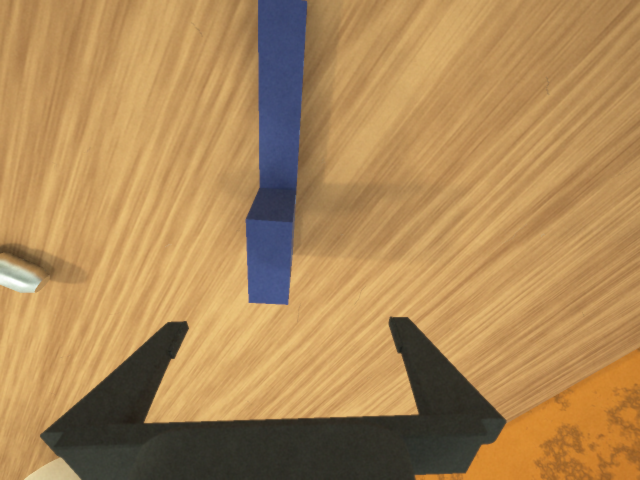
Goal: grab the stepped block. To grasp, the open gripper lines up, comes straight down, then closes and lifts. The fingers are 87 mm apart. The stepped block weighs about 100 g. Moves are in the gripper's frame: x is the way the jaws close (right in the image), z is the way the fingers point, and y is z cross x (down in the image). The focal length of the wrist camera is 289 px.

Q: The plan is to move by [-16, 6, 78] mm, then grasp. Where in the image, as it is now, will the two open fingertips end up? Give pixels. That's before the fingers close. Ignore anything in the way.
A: [207, 243] and [337, 241]

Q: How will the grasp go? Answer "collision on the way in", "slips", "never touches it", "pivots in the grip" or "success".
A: success

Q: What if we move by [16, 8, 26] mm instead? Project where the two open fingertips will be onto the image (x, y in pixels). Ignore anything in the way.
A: [241, 298] and [405, 295]

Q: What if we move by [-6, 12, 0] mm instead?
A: [179, 344] and [371, 339]
